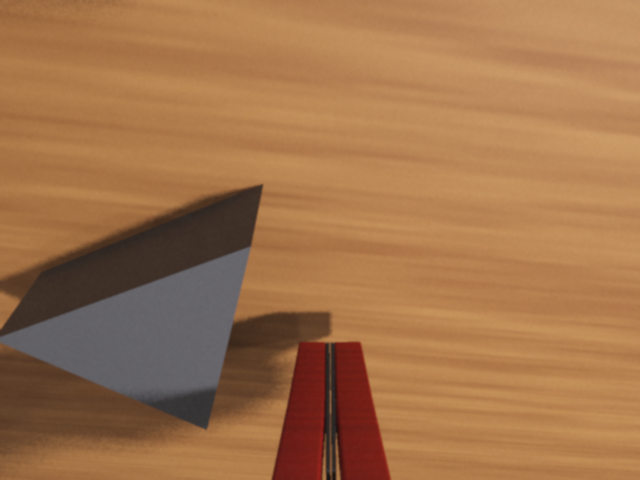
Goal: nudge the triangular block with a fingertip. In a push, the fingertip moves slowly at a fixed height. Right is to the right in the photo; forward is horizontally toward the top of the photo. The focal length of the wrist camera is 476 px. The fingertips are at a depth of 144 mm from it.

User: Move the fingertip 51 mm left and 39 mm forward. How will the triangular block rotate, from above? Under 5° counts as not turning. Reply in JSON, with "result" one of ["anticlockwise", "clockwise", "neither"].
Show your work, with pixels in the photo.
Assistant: The push goes from (330, 354) to (130, 253).
In the photo, it goes mostly left.
The center of mass is at (162, 313). Projected to the push's height, it's at (160, 318).
The push's line passes above the center of mass.
Pushing left, above the center of mass, turns it counterclockwise.
Answer: {"result": "anticlockwise"}

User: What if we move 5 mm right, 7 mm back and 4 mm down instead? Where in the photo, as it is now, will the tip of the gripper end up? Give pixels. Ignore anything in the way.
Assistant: (345, 359)

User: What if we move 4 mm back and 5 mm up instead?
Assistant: (330, 377)

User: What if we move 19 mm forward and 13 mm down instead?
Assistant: (330, 277)

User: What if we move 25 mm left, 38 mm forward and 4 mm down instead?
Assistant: (236, 245)
